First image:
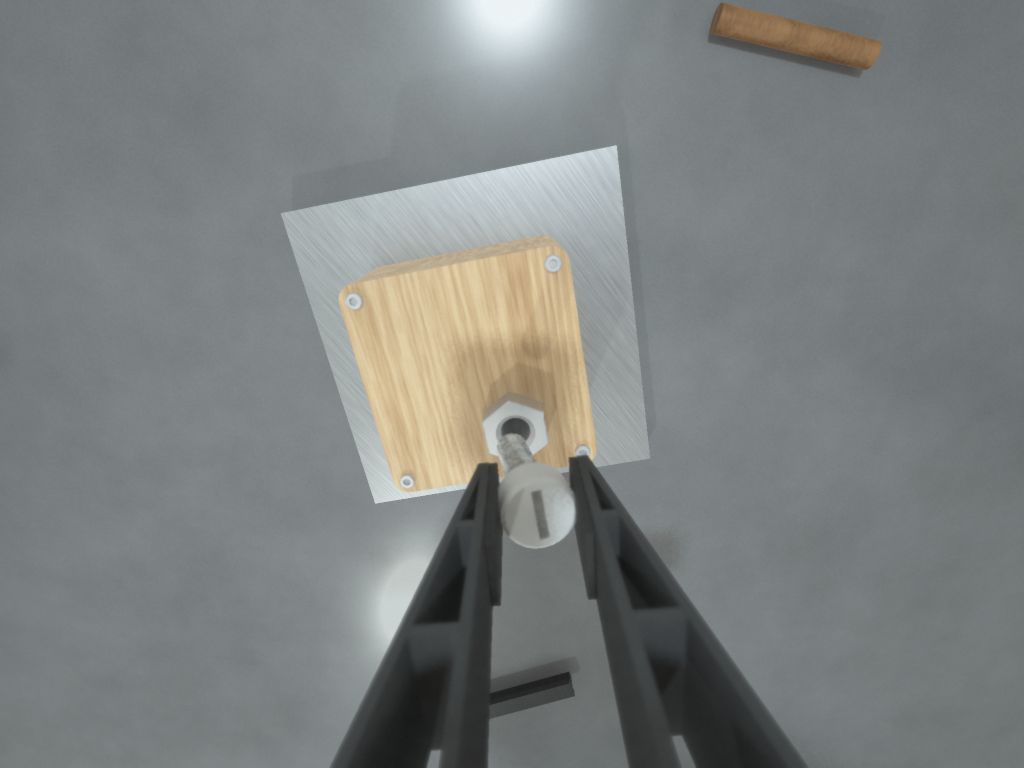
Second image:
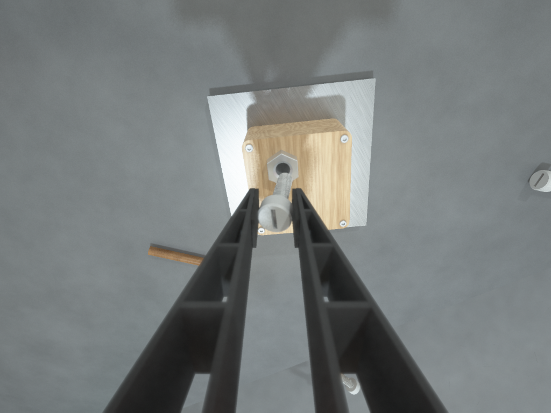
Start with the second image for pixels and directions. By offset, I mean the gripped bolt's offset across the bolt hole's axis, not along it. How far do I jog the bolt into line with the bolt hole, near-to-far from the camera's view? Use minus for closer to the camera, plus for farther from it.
-1.3 mm
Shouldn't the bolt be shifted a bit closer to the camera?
Yes
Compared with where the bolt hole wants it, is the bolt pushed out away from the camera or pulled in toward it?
Pushed out
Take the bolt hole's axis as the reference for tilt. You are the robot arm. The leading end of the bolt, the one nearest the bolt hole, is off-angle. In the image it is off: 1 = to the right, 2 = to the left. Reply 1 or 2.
1
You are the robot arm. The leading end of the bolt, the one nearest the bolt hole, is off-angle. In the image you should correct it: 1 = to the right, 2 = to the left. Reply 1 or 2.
2
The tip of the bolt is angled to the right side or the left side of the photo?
It is angled to the right side.
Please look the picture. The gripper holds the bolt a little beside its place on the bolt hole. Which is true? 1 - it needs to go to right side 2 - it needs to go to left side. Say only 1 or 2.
2
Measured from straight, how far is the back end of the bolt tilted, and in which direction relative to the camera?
5°, away from the camera
